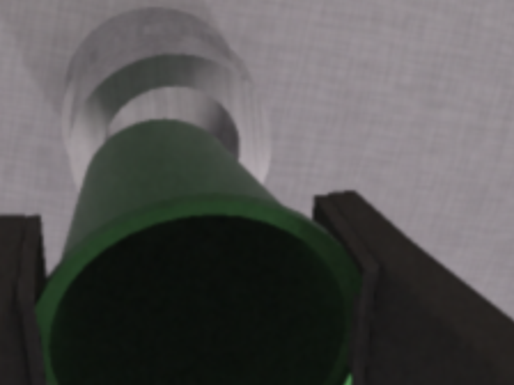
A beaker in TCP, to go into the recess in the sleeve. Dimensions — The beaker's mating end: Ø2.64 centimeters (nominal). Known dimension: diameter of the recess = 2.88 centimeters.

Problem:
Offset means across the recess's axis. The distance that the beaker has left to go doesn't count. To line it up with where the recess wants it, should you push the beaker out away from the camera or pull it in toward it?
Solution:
Push out
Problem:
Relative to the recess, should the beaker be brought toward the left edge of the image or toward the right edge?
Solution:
It should be brought toward the right edge.
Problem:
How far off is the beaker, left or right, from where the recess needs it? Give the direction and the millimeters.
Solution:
4.1 mm left
